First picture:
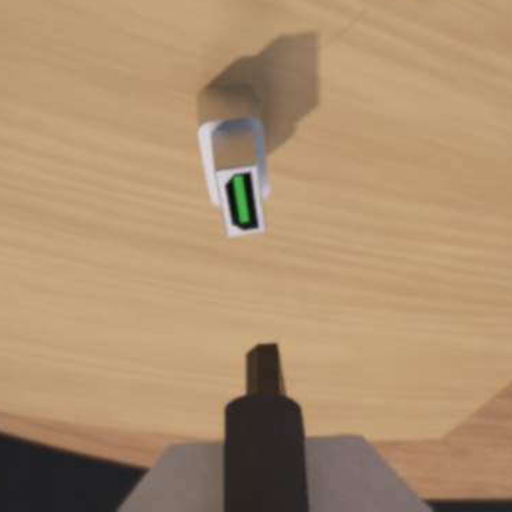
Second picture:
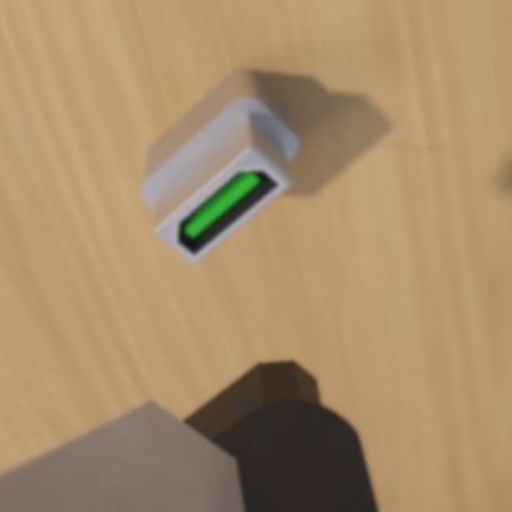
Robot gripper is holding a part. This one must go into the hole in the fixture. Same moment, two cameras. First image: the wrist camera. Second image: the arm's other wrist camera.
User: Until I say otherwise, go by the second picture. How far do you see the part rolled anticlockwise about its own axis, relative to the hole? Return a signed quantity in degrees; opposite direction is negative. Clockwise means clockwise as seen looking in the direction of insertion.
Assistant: 0
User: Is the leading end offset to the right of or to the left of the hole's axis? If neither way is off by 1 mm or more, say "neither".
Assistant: neither
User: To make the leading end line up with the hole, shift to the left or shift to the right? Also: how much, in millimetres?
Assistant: 0 mm
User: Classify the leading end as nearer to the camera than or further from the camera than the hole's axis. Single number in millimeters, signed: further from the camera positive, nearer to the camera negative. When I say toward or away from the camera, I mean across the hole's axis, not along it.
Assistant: -1
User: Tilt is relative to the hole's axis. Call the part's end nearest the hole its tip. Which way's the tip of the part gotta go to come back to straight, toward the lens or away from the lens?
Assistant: Toward
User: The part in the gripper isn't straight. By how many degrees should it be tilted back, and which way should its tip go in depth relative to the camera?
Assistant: 9°, tip toward the camera
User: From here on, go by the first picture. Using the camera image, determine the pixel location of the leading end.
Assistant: (266, 370)
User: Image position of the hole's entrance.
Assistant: (241, 203)
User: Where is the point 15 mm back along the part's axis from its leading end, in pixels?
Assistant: (269, 469)
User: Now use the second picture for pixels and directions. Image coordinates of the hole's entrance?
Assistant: (221, 209)
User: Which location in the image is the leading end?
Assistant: (233, 409)
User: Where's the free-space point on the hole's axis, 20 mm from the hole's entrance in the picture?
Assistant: (230, 318)
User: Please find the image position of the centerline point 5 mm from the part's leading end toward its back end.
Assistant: (234, 449)
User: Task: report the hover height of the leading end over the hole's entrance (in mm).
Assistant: 33 mm
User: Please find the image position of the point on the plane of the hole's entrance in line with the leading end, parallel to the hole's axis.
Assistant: (218, 205)
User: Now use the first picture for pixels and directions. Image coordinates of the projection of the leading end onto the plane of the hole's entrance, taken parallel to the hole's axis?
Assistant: (237, 203)
